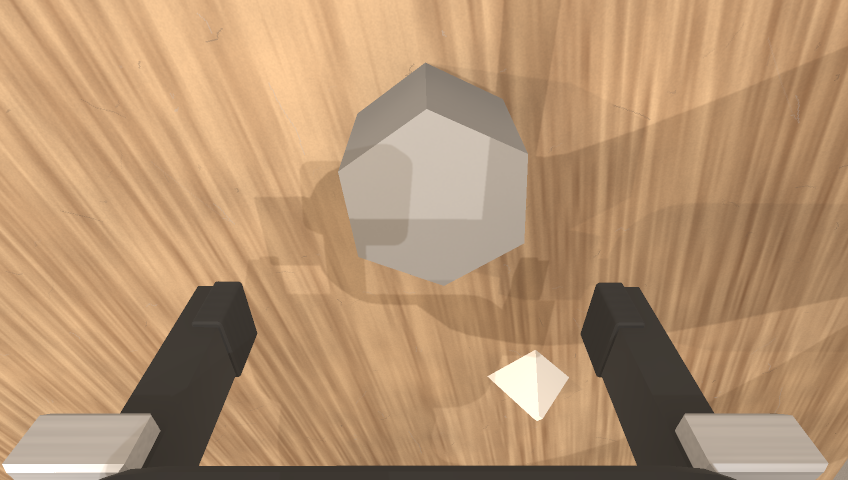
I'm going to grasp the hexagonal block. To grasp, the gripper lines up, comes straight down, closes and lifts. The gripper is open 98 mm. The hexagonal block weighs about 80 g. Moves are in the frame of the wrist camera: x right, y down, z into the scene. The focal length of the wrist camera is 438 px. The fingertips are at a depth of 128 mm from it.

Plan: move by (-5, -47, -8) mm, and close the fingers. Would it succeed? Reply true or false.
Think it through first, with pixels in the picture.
Open fingertips: (222, 139) and (581, 141)
Their height above the table: 33 mm
Way in: clear.
The fingers overlap it by 10 mm from their tips.
Width at the pads: 49 mm
Once gripped, the pads press on it about 5° from head-on.
Weight: about 80 g
Center of mass: (434, 173), 16 mm horizontally from the middle of where it's gripped
The pads can hold that.
Answer: true

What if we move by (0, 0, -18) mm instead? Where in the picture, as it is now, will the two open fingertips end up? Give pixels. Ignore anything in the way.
(222, 319) and (613, 320)

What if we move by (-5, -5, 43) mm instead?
(281, 278) and (533, 279)

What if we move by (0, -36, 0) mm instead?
(250, 185) and (587, 186)

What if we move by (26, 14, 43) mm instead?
(360, 327) and (612, 327)

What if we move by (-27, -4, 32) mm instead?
(212, 282) and (482, 283)

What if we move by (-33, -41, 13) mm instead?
(161, 173) and (468, 175)

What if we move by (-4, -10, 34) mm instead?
(277, 267) and (543, 268)
